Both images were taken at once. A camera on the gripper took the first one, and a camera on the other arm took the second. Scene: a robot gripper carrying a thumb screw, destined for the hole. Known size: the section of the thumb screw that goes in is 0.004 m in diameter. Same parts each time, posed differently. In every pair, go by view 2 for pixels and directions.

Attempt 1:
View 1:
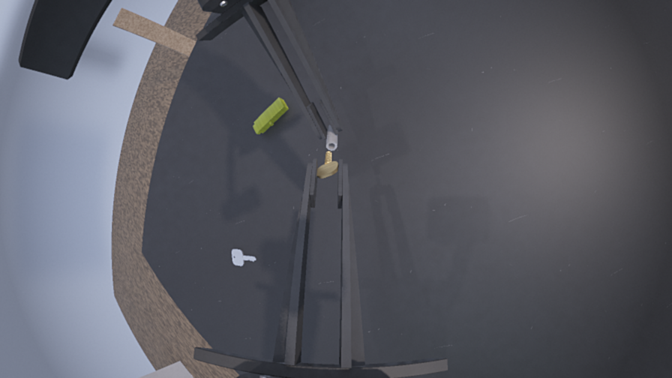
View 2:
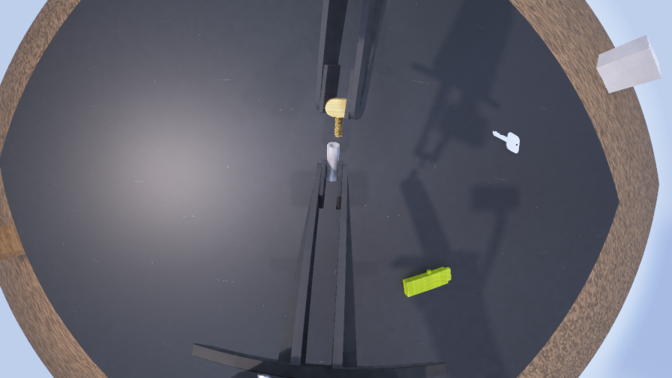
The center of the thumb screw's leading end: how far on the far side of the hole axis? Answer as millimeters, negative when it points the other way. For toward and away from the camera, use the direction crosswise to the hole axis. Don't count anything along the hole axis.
1.0
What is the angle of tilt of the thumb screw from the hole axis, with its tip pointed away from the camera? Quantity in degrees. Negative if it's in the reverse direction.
1
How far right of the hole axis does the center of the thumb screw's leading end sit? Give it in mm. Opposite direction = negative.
2.5
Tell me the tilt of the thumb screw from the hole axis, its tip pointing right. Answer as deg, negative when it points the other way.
0
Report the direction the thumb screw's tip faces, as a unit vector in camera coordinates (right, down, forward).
[-0.03, 0.75, 0.66]

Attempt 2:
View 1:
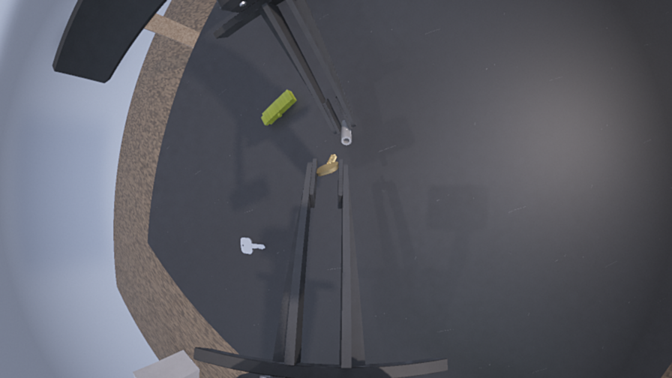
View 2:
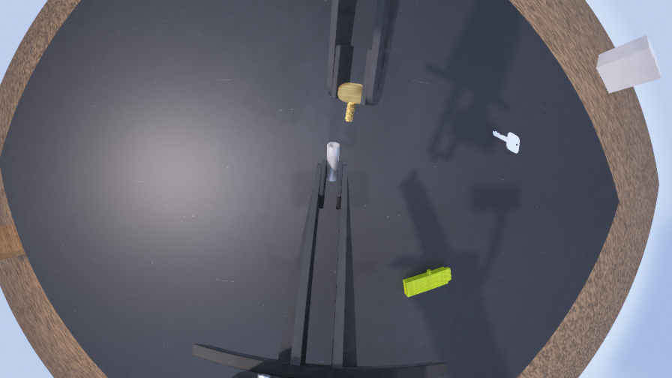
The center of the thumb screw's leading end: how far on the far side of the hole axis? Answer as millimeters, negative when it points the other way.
-3.9
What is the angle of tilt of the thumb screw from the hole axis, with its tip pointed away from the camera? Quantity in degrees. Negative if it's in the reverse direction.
17
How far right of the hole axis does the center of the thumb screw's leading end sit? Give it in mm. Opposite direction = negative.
7.8
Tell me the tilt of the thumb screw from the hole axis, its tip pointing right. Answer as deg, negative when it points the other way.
-4
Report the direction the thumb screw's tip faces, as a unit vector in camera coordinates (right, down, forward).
[-0.09, 0.54, 0.84]

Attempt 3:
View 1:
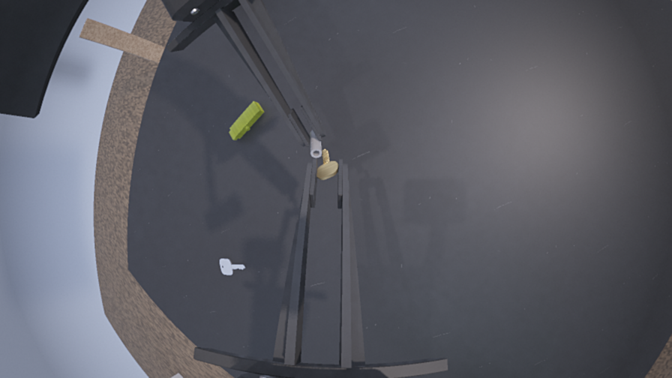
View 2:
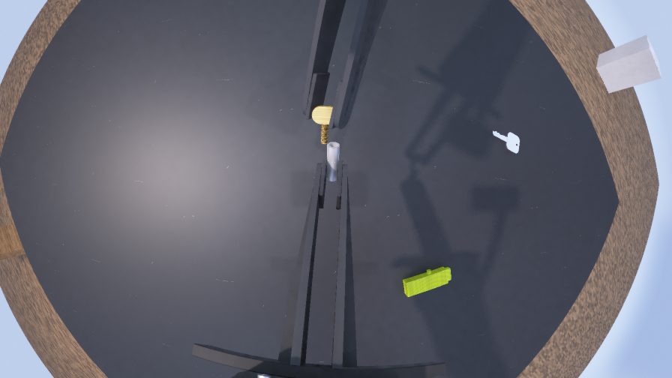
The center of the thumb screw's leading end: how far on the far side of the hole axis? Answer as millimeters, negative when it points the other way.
1.7
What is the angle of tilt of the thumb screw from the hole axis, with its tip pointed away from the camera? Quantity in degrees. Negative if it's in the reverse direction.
-5
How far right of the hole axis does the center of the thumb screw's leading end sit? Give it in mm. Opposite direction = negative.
-5.3
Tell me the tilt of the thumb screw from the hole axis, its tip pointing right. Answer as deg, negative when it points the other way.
-1
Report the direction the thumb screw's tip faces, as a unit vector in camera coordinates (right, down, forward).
[-0.06, 0.82, 0.58]

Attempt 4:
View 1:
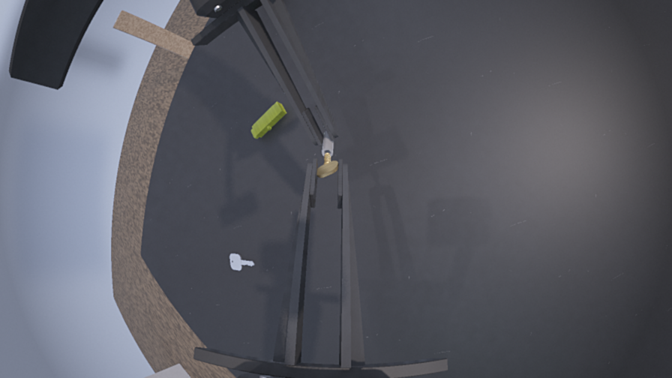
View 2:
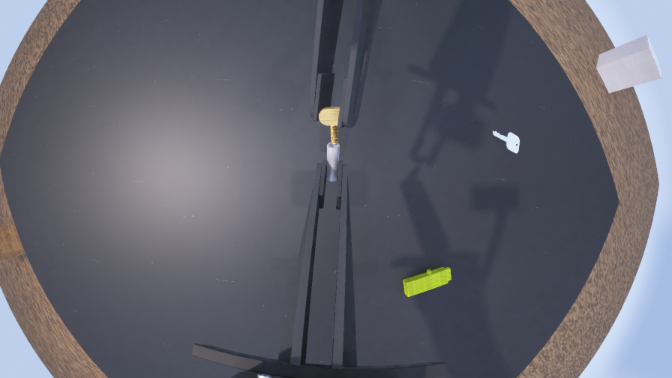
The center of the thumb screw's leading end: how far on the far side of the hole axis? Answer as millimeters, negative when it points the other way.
1.1
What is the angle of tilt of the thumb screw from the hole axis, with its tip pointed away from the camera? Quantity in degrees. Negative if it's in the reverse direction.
4
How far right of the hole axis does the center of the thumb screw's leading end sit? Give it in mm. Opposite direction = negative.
0.7
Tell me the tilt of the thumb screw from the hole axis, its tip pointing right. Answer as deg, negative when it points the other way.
6
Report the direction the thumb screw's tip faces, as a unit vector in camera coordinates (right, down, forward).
[0.06, 0.72, 0.70]

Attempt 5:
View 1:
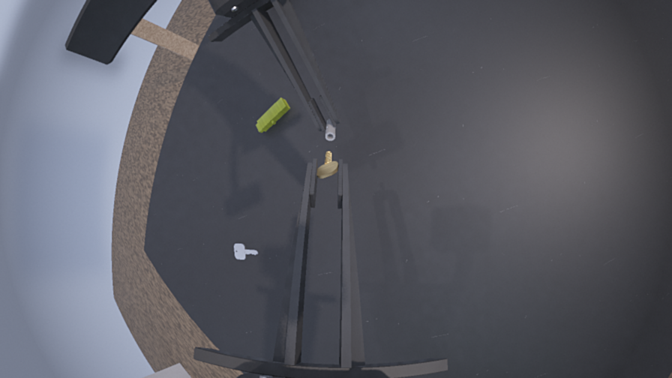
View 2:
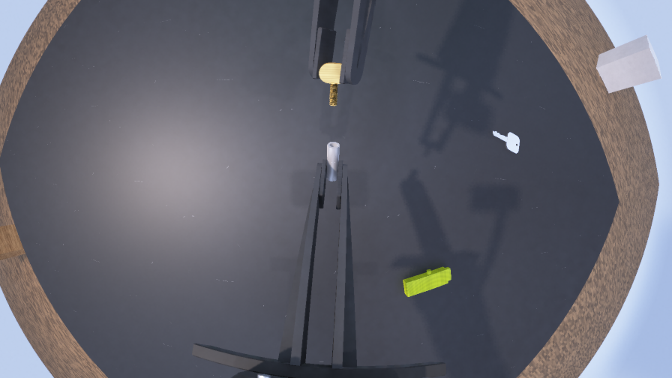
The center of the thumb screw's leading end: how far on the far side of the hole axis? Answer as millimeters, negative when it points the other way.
-1.8
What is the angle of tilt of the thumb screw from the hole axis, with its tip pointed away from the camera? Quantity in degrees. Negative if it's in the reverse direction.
0
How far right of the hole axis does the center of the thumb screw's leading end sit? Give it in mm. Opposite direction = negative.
-0.9
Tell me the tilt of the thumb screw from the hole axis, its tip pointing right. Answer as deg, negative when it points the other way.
0
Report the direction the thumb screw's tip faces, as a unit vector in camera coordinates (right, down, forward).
[-0.04, 0.76, 0.65]
